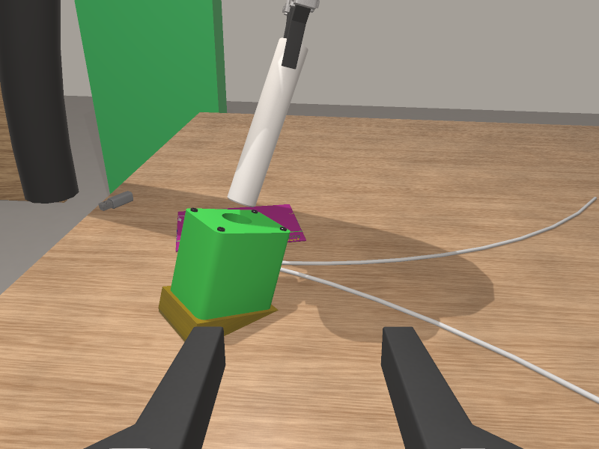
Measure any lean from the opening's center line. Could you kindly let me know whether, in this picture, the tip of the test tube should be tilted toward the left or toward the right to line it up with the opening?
The tip should be tilted toward the right.

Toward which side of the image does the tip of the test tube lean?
Left

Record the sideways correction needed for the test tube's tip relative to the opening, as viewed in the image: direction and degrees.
Right, 6°

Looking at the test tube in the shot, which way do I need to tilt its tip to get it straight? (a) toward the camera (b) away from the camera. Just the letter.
b

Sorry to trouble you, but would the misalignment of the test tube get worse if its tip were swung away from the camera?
No
